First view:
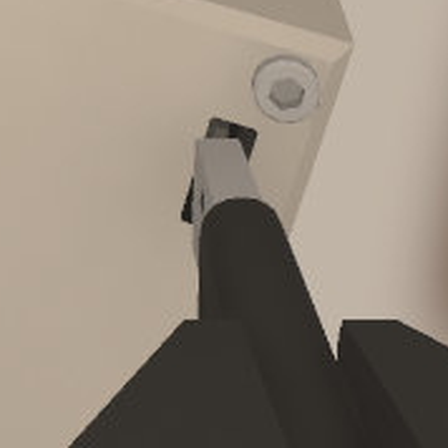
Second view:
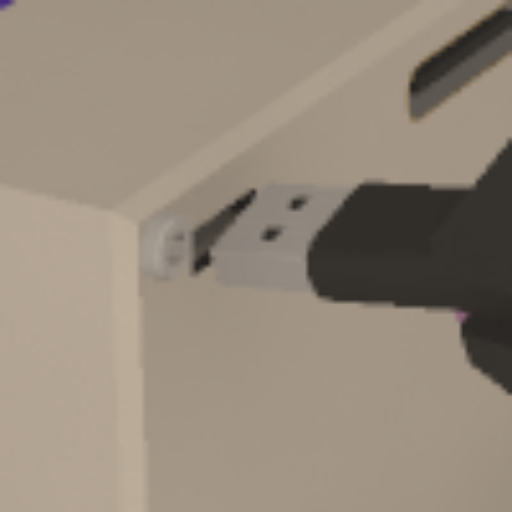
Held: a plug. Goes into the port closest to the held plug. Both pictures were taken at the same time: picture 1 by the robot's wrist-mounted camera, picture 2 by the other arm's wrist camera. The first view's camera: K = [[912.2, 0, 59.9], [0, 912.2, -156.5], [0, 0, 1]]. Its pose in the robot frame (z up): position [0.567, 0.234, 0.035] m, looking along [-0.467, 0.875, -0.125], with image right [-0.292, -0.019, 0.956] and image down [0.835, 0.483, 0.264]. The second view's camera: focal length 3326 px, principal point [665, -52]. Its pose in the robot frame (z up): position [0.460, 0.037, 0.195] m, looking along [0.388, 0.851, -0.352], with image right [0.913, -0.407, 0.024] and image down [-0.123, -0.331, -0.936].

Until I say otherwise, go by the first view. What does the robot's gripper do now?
Tilt the plug's rear end 10° left, pivoting on its tip. Turn it 14° clockwise, as seen from its rear end. Shift the plug 0.7 mm to the near side. Then slide it straight in.
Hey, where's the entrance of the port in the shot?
[218, 176]
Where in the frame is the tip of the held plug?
[215, 192]
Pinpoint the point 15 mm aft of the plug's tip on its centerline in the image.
[244, 291]
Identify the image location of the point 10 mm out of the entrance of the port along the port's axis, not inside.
[217, 234]
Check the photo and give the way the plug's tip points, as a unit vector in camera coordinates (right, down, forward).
[0.00, -0.19, 0.98]
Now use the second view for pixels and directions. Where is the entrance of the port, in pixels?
[224, 231]
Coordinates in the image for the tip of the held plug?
[244, 233]
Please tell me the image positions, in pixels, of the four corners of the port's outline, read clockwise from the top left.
[190, 233], [256, 186], [256, 230], [191, 277]
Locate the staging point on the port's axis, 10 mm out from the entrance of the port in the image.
[309, 251]
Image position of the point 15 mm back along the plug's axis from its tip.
[368, 242]
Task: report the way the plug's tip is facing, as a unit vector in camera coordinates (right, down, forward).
[-0.88, -0.02, 0.48]
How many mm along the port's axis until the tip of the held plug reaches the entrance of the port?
1.9 mm
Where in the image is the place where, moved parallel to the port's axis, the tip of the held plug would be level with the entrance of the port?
[228, 229]
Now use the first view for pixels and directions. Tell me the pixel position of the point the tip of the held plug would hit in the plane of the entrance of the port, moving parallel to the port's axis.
[215, 181]
